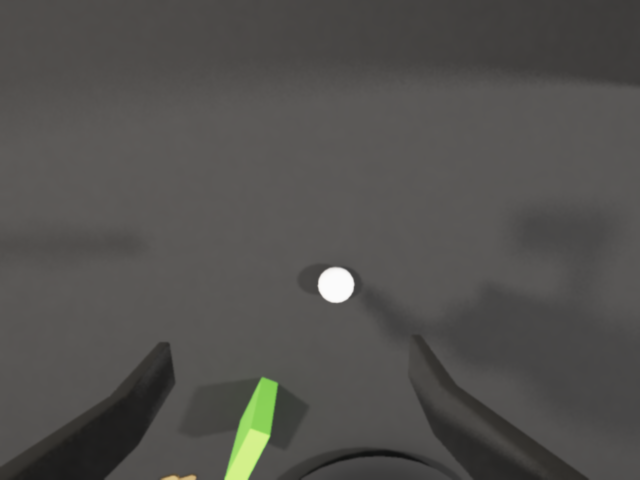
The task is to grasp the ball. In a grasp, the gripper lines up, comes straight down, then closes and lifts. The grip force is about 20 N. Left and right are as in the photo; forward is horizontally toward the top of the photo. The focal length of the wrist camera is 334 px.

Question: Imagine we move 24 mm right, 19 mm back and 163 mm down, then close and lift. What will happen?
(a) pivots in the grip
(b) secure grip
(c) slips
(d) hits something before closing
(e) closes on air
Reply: e

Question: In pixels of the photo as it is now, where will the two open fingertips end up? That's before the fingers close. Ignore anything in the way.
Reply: (278, 268) and (383, 265)

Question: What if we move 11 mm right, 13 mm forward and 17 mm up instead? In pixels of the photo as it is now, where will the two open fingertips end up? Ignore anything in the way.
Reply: (179, 362) and (458, 353)

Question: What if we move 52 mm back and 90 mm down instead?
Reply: (234, 350) and (367, 346)

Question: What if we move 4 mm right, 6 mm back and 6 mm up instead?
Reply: (178, 386) and (421, 378)

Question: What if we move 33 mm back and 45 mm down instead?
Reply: (213, 365) and (381, 360)

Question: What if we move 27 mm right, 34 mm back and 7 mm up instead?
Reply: (243, 449) and (475, 441)

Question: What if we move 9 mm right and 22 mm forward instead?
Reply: (192, 311) and (437, 304)

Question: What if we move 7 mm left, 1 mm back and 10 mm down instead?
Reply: (166, 351) and (384, 345)
